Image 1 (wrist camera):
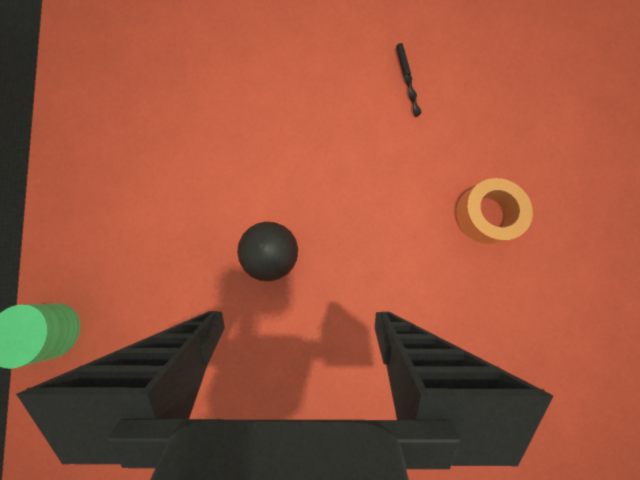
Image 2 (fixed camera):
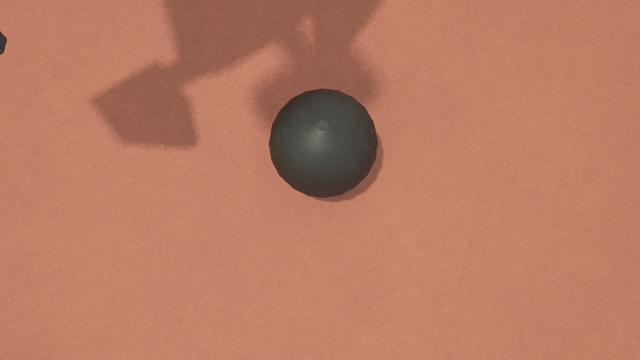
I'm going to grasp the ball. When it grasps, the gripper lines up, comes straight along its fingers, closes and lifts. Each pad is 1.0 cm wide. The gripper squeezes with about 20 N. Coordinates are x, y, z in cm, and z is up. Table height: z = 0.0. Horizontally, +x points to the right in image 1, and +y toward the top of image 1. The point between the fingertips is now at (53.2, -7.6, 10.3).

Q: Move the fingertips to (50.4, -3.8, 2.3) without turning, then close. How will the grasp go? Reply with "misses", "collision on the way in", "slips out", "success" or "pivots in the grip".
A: success

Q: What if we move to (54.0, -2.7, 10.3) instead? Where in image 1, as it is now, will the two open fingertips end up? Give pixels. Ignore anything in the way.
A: (245, 216) and (386, 217)

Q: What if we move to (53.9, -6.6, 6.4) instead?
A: (257, 297) and (373, 298)

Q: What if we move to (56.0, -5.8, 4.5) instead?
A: (295, 284) and (398, 284)
